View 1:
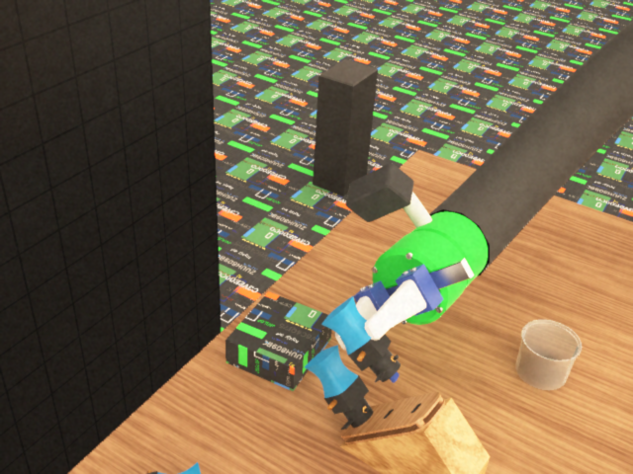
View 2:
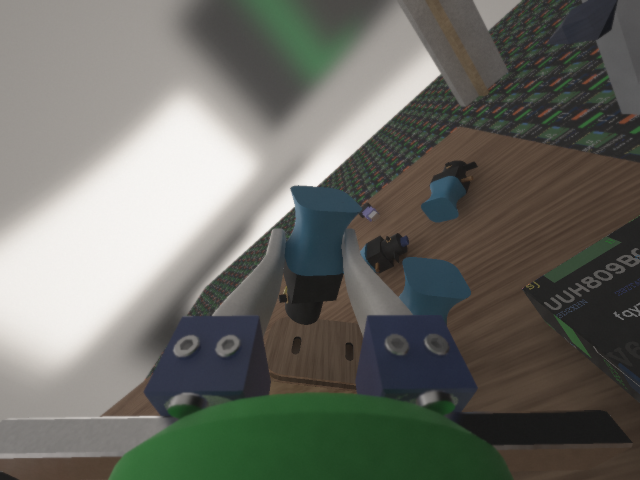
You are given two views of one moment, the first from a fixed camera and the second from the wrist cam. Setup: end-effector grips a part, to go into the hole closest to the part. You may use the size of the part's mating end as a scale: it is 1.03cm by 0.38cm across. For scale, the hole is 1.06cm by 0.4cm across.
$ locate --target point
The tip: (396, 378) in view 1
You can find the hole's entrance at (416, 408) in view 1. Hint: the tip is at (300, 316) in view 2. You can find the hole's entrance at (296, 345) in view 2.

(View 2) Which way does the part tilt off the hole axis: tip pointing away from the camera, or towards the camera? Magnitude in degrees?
Towards, 3 degrees
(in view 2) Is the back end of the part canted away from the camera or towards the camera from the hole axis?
Away
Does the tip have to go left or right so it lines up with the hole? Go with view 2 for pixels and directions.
Left
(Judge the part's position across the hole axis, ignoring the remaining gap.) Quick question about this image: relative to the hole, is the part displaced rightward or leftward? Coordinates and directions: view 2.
It's displaced rightward.
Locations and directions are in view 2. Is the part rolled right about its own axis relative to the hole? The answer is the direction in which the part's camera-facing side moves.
Yes
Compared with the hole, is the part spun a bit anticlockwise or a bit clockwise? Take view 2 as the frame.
anticlockwise
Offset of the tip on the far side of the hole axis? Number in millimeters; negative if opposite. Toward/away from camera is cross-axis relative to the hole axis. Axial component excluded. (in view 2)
-1.3
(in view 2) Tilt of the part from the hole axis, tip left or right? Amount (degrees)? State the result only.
Left, 7 degrees
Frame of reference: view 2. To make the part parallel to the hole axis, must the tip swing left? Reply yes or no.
No
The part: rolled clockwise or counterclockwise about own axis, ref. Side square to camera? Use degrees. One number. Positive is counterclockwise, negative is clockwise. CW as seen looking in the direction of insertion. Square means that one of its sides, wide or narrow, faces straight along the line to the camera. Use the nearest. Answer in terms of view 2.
22
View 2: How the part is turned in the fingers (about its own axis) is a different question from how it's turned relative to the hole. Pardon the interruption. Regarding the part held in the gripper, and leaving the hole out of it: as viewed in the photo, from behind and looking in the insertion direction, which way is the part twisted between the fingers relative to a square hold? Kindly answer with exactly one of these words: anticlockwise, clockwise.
anticlockwise
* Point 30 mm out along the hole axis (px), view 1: (391, 371)
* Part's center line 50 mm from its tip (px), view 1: (347, 321)
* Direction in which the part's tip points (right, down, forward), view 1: [0.65, 0.76, 0.03]
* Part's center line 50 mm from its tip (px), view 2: (320, 222)
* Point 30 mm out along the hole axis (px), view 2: (297, 304)
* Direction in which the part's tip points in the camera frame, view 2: [-0.18, 0.86, 0.47]
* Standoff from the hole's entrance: 23.5 mm
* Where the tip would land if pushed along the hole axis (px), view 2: (299, 347)
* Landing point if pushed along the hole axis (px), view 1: (415, 407)
